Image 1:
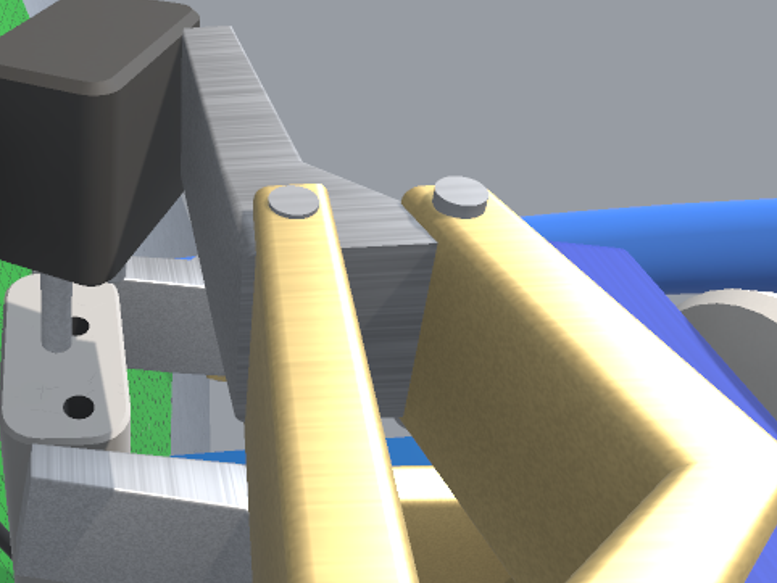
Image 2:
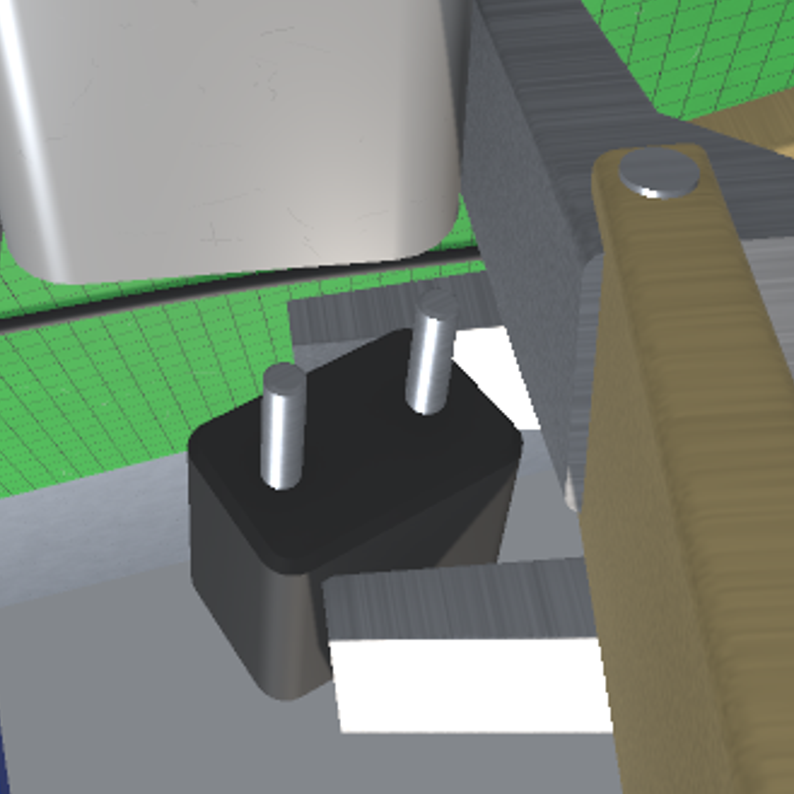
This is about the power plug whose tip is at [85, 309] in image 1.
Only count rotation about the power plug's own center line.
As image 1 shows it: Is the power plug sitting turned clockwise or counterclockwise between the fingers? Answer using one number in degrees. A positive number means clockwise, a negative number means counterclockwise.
28

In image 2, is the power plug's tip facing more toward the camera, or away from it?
toward

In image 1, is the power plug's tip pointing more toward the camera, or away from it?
away

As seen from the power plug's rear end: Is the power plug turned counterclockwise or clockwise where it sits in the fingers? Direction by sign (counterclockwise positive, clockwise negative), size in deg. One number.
-28
